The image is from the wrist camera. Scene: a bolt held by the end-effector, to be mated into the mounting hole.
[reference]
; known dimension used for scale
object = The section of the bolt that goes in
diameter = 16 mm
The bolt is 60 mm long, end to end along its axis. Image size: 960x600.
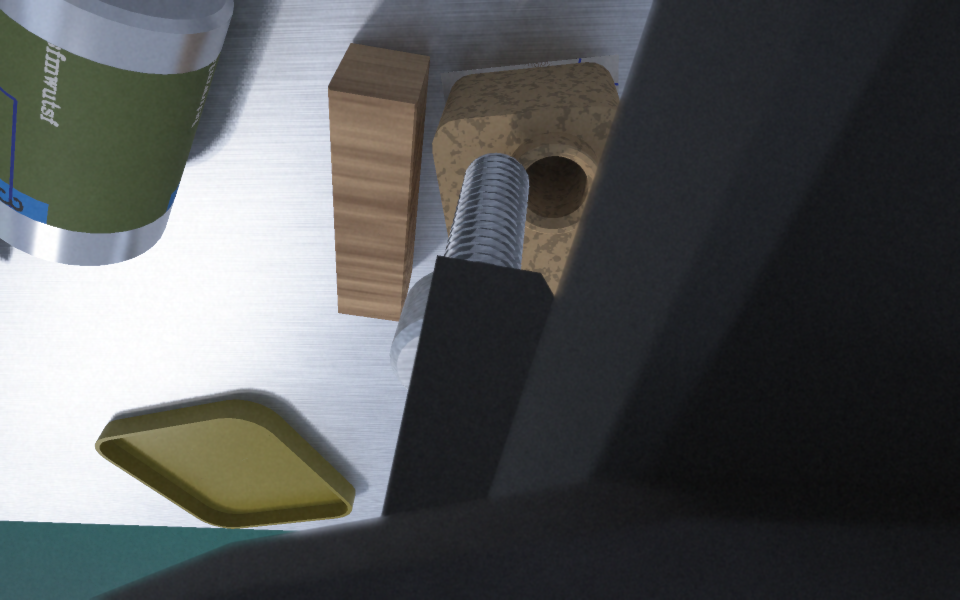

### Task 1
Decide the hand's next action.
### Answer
Swing the bolt's rear end 2° right and 5° towards the camera, pivoting on its leading end. Move the bolt 13.8 mm right and 3.6 mm away from the camera. Then slide it straight in.
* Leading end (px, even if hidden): x=496, y=180
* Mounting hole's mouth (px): x=554, y=192
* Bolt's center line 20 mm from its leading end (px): x=488, y=230
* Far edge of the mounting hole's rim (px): x=552, y=222
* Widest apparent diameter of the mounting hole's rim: 70 px
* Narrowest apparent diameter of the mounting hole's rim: 62 px
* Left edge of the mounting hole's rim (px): x=519, y=191
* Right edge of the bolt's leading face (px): x=527, y=182
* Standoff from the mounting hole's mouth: 1.7 mm
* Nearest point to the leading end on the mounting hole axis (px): x=554, y=195
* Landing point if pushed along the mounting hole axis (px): x=497, y=177
